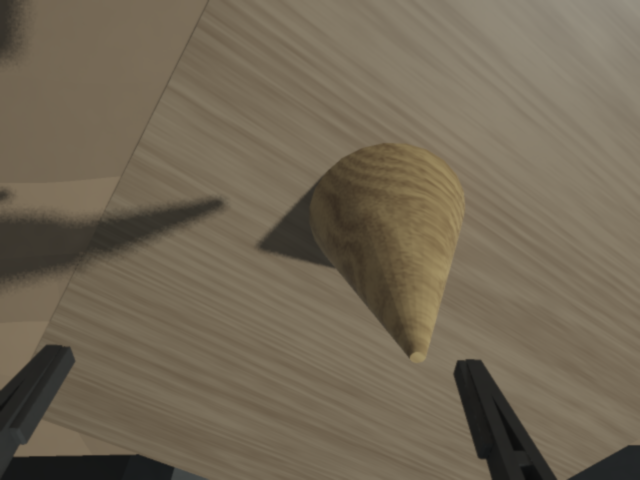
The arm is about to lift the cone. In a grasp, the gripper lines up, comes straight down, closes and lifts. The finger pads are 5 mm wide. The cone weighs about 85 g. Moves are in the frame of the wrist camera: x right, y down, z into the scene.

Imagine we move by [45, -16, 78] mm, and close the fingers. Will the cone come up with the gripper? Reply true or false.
true

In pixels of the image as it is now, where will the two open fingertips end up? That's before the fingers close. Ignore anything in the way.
[291, 265] and [510, 273]

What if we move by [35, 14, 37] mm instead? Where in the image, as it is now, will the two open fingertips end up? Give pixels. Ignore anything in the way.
[251, 370] and [532, 379]

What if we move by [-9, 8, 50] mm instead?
[126, 340] and [385, 349]
